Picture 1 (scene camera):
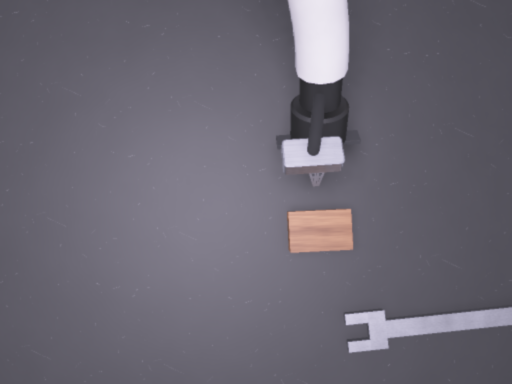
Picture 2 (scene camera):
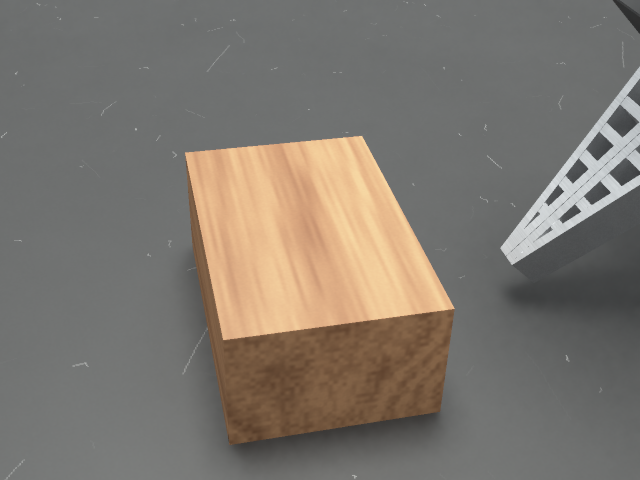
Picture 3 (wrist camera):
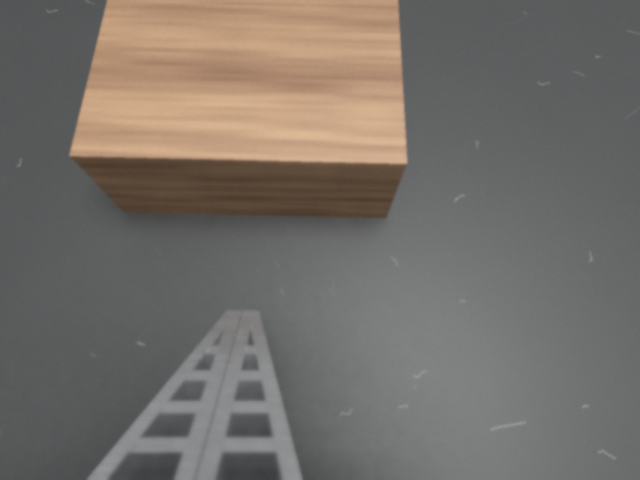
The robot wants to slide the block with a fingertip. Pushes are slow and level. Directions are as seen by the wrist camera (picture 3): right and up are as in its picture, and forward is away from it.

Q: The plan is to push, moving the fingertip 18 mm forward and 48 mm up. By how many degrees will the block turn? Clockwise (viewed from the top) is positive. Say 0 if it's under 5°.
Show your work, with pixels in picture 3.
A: The push goes from (243, 329) to (253, 160).
In picture 3, it goes mostly up.
The center of mass is at (254, 111). Projected to the push's height, it's at (257, 125).
The push's line passes through the center of mass.
Pushing up, through the center of mass, slides it with almost no turn.
Answer: 0

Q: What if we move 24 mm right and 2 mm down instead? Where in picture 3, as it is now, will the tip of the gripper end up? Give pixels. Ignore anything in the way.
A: (334, 334)

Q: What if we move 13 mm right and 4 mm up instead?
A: (294, 313)
